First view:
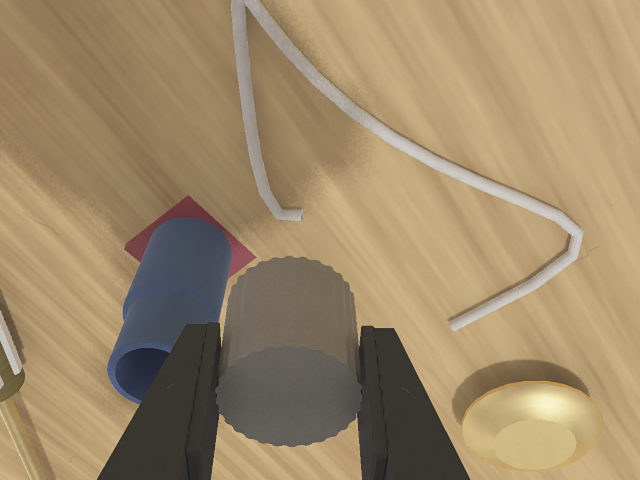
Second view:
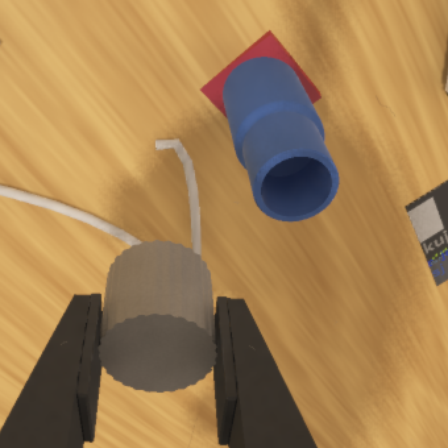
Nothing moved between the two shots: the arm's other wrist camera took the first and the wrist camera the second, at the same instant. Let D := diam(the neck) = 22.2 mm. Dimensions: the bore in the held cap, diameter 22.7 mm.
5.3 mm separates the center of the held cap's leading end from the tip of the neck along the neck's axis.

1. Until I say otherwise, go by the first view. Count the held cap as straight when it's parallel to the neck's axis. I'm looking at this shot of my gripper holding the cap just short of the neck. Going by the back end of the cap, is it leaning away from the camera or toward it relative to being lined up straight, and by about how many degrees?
Away from the camera, 2.7°

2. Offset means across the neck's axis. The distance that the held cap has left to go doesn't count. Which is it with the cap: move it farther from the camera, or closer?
Move it farther from the camera, 33.0 mm.

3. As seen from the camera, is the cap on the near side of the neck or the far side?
near

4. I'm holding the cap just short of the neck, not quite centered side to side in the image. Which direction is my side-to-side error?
Rightward.

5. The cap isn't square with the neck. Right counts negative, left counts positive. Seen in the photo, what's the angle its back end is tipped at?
-2.2°

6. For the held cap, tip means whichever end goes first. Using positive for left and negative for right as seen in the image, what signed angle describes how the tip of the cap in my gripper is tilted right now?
2.2°
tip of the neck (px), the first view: (152, 376)
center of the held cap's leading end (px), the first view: (291, 306)
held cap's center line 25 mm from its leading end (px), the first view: (289, 394)
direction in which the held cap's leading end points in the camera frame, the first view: [-0.02, -0.58, 0.82]
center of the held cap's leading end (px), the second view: (159, 281)
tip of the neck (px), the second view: (296, 187)
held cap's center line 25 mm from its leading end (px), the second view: (157, 352)
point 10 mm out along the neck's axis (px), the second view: (305, 211)
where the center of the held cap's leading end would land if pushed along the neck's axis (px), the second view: (159, 268)
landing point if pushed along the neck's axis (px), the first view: (292, 292)

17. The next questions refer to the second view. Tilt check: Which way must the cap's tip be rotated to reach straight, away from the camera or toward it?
The tip must be rotated 3.4° toward the camera.

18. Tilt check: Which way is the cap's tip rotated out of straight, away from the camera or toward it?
The tip is rotated 3.4° away from the camera.
